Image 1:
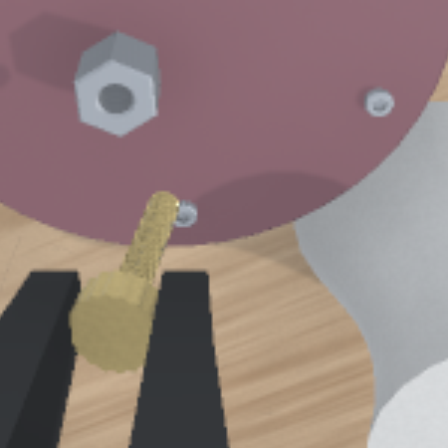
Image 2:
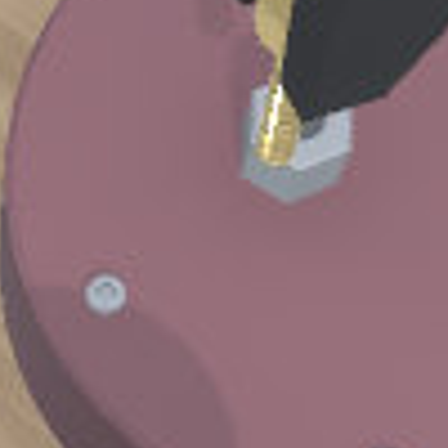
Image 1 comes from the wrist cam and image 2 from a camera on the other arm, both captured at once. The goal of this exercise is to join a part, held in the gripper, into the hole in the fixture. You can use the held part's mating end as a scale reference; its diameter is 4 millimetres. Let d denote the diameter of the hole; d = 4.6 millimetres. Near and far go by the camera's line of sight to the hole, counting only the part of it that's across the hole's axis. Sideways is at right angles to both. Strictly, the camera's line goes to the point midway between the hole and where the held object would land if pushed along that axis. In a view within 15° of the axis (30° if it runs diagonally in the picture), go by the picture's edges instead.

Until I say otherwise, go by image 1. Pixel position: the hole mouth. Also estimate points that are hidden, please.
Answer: (115, 100)

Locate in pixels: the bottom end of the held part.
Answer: (164, 204)

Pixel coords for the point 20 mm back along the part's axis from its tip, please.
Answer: (117, 322)

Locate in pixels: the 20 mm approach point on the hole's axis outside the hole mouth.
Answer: (94, 201)

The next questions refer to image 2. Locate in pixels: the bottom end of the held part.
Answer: (274, 151)

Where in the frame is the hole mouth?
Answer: (302, 117)

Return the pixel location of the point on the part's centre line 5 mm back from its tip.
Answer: (282, 118)

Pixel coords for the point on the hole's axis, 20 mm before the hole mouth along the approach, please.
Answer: (341, 15)

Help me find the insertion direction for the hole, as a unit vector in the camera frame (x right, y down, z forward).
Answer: [0.00, 0.28, 0.96]

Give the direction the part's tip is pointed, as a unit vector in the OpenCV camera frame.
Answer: [0.00, 0.46, 0.89]

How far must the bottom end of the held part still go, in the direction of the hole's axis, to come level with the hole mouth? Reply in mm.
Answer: 10.6 mm

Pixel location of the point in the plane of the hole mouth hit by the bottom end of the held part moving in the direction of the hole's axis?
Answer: (257, 199)

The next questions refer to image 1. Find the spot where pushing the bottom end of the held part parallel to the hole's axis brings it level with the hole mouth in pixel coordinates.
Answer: (169, 152)

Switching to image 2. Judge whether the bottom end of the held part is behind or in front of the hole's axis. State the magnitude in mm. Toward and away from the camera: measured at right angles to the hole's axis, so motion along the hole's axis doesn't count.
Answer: In front, 10.8 mm

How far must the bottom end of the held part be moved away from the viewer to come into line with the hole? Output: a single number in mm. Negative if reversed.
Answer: 10.8

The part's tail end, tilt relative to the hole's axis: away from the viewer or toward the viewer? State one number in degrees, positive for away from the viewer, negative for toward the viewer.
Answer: 11

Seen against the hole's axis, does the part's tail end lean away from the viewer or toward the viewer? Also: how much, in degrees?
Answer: Away, 11°

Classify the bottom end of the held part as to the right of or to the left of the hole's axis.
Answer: Left

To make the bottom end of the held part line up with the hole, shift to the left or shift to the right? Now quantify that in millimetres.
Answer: Right, 1.5 mm
